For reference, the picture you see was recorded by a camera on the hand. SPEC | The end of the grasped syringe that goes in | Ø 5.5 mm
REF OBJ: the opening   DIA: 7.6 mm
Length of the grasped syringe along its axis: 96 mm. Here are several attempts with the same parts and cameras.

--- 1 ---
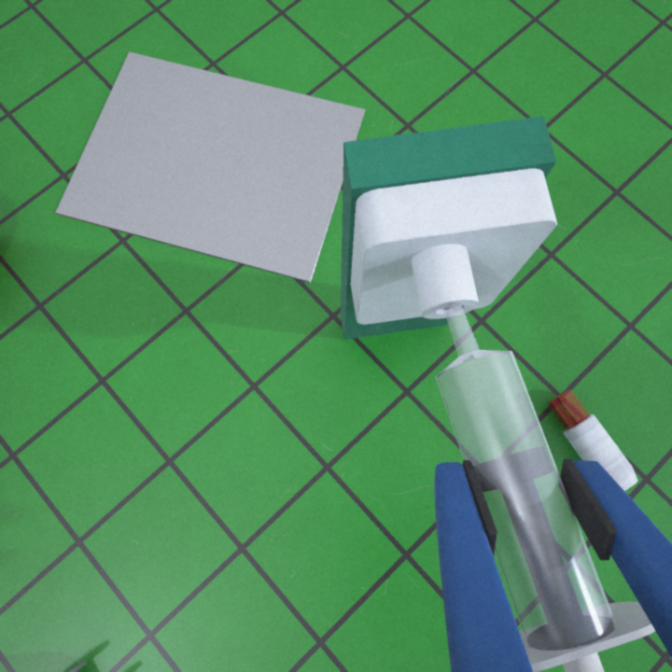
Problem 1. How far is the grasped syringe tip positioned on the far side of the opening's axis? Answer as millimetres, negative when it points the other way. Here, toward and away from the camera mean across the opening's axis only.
-4.1
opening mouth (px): (450, 309)
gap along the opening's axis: 0.5 mm

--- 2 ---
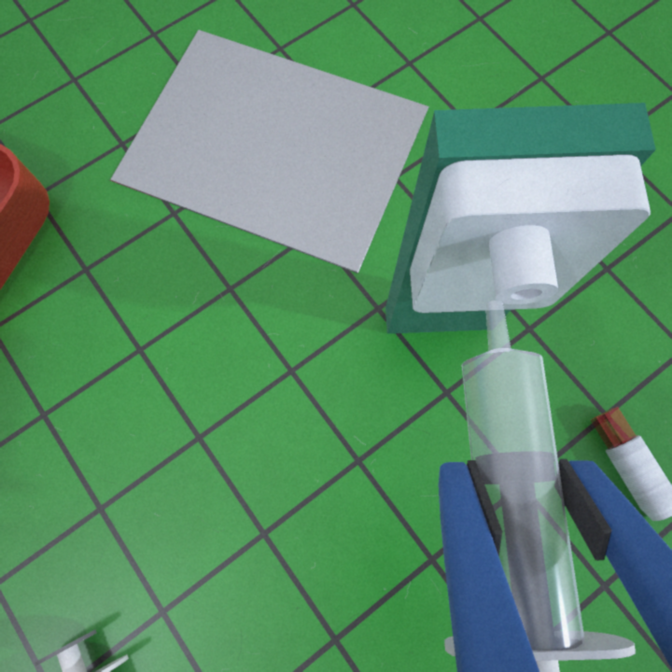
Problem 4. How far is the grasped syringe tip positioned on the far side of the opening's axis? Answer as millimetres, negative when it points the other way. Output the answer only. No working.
3.1
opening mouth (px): (526, 294)
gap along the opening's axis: 0.2 mm

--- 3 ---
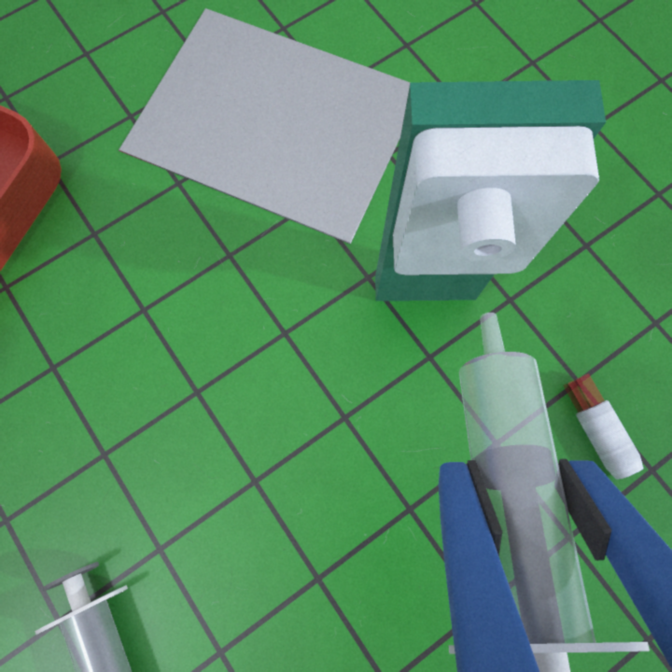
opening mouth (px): (488, 250)
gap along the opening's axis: 19.6 mm

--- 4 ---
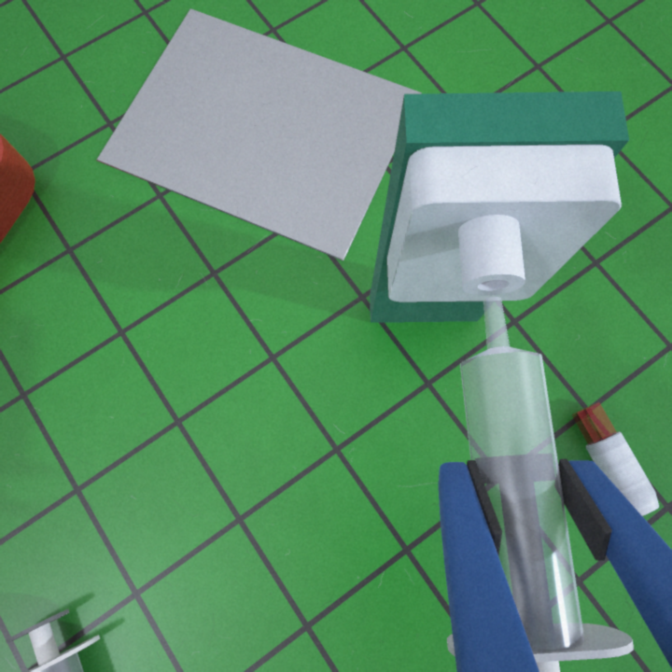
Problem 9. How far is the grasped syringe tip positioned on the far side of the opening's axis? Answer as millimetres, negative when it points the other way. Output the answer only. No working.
5.3
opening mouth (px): (493, 285)
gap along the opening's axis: 1.9 mm
